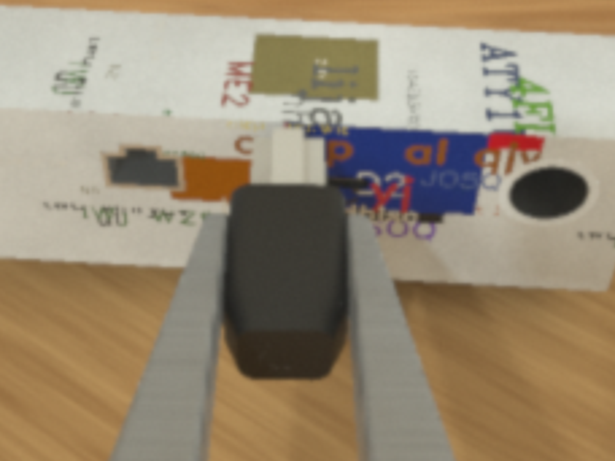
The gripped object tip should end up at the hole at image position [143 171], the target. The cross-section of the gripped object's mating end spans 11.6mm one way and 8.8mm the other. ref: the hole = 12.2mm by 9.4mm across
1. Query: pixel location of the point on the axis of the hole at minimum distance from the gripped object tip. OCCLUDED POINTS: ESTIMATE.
(140, 184)
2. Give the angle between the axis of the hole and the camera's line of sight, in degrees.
48 degrees
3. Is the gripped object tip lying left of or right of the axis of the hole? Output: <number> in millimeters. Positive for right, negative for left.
23.8
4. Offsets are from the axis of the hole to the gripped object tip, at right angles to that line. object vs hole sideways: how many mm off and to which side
23.8 mm, right
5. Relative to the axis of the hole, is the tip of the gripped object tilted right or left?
left
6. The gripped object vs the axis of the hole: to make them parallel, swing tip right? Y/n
yes
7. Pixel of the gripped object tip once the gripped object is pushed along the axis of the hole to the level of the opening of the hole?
(289, 139)
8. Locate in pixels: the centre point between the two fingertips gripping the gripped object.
(287, 232)
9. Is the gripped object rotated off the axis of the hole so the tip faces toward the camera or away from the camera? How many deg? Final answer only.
away, 5 degrees
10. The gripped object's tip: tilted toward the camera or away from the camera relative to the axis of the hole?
away
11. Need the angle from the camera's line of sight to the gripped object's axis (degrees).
41 degrees
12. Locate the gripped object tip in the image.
(288, 152)
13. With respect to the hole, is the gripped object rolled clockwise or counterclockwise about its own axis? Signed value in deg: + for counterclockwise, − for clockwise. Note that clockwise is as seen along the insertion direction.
0
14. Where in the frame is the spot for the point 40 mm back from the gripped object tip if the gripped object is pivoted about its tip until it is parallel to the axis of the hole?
(269, 355)
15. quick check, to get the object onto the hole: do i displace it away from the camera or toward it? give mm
away from the camera, 13.5 mm
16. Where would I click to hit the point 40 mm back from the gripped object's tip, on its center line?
(285, 341)
